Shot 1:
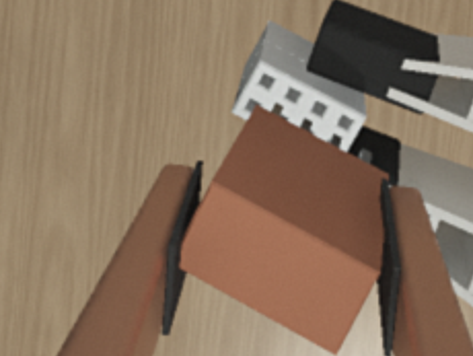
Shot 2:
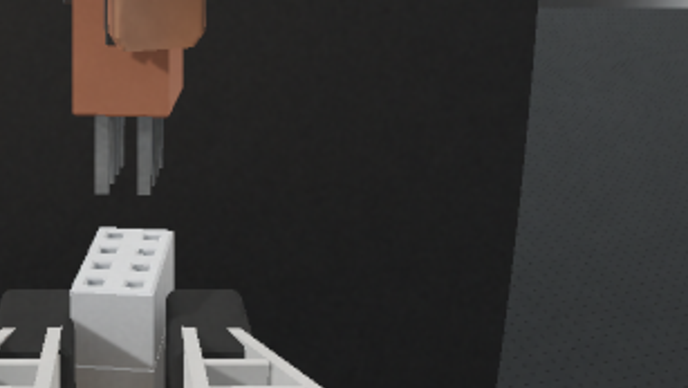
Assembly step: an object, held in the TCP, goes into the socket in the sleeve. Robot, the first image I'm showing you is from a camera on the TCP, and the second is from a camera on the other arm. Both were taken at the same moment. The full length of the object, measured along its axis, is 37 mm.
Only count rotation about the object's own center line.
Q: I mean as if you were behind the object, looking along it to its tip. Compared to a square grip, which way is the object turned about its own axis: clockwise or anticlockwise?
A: Clockwise
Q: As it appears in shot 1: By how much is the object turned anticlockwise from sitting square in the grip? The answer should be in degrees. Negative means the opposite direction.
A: -21
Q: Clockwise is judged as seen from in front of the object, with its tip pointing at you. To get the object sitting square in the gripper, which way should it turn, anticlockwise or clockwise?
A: Clockwise
